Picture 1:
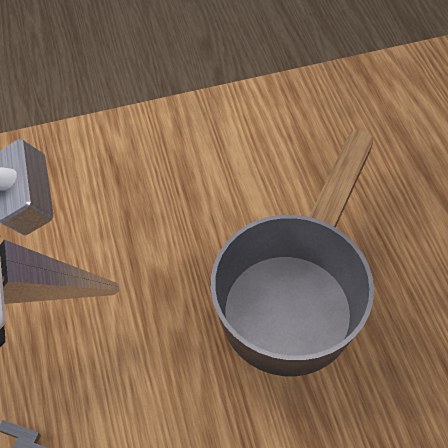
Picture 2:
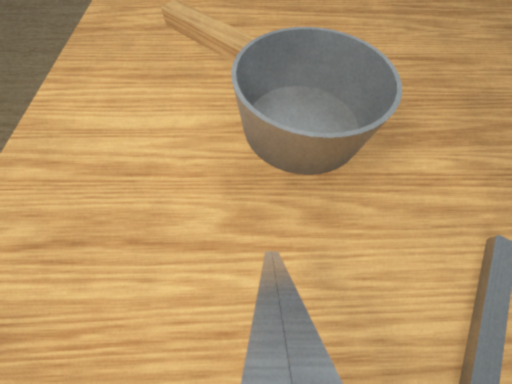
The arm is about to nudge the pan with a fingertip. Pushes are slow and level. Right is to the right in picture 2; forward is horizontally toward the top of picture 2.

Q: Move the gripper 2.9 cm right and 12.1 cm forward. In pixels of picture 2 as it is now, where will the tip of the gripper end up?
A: (303, 98)

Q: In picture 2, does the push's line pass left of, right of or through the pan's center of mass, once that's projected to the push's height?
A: Through it

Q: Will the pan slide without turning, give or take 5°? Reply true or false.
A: true

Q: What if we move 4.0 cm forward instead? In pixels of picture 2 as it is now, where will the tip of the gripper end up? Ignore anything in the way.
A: (269, 189)

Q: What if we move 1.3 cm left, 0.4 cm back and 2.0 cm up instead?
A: (246, 253)

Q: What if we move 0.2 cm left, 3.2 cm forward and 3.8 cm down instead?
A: (263, 224)

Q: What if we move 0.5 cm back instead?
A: (271, 264)
